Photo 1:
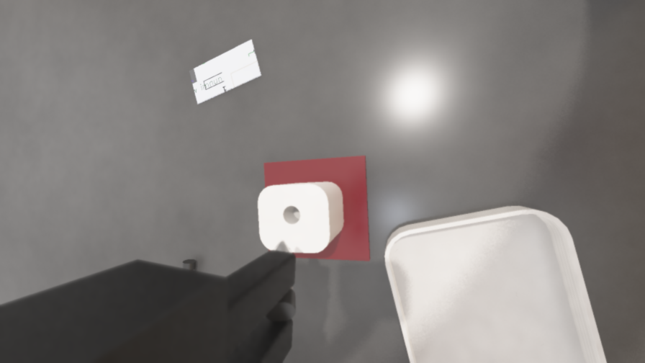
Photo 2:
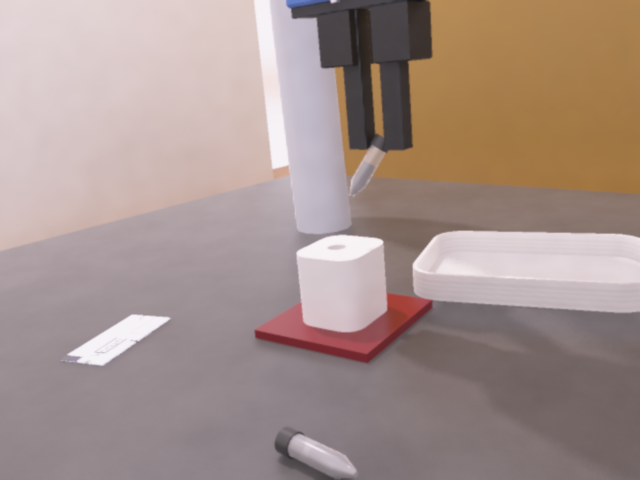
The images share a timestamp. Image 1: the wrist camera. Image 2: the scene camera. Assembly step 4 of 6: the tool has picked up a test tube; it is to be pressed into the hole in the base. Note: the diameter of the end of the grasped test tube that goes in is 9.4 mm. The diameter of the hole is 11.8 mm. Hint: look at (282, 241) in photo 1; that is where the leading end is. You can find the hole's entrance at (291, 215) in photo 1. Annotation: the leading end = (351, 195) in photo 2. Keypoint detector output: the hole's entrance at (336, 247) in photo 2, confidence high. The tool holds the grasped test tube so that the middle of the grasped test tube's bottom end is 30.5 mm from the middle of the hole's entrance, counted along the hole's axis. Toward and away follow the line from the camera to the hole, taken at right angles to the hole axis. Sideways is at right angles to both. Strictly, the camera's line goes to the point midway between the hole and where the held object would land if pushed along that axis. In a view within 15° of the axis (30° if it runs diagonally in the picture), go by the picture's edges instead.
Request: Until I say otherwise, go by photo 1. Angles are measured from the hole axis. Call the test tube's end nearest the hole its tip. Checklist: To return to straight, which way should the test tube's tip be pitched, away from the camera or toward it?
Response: The tip should be pitched 8° toward the camera.

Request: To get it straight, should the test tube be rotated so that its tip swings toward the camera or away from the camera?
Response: Toward the camera

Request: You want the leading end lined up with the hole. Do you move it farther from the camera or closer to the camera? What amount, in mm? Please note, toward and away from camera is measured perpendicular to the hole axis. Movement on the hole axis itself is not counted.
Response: farther, 3 mm

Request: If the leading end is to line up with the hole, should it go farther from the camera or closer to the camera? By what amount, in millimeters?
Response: farther, 3 mm

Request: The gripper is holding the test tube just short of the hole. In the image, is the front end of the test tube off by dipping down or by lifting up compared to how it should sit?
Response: up

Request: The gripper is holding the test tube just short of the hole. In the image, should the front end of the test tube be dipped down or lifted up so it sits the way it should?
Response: down

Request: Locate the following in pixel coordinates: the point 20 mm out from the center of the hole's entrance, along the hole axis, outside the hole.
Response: (277, 220)

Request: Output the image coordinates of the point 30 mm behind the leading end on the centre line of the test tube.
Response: (280, 291)

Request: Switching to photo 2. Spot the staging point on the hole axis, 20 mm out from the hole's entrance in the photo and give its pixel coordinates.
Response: (334, 215)

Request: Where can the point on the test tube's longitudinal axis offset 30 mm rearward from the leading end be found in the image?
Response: (377, 151)

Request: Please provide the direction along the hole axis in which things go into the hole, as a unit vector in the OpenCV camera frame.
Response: [0.09, 0.96, 0.27]

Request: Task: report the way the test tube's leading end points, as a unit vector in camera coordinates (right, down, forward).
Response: [-0.49, 0.85, 0.21]

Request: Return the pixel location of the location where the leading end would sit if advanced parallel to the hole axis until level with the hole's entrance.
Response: (355, 245)

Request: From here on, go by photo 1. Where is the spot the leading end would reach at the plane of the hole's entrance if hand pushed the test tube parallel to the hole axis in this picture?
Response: (303, 228)
